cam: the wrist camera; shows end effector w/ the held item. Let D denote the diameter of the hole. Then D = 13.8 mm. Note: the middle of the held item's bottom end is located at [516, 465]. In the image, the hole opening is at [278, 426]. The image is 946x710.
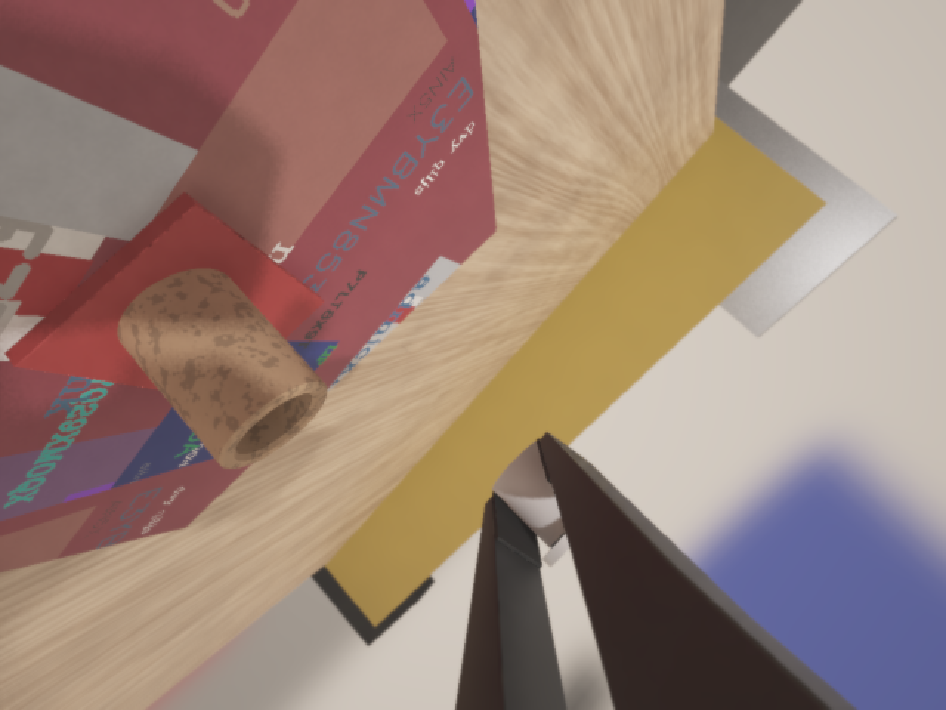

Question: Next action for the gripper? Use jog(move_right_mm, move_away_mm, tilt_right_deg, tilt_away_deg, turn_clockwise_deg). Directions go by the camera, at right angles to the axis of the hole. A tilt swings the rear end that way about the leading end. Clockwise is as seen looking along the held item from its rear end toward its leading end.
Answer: jog(-25.8, -22.3, 0, 10, 0)
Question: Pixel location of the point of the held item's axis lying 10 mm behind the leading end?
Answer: [553, 501]
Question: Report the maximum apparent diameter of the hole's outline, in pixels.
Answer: 93 px
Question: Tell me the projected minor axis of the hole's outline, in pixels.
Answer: 29 px
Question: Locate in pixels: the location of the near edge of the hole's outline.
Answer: [262, 420]
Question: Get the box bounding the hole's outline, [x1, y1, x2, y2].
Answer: [238, 396, 314, 457]
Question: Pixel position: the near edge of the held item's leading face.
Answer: [515, 458]
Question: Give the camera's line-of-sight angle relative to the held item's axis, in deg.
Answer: 82 degrees
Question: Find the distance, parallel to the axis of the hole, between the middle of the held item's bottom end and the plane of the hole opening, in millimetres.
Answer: 30.8 mm
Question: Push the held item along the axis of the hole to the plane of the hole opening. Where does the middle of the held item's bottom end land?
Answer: [412, 357]
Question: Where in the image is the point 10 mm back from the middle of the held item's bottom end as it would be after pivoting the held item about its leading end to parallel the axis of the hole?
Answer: [552, 502]
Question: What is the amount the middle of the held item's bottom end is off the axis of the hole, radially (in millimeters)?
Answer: 34.1 mm
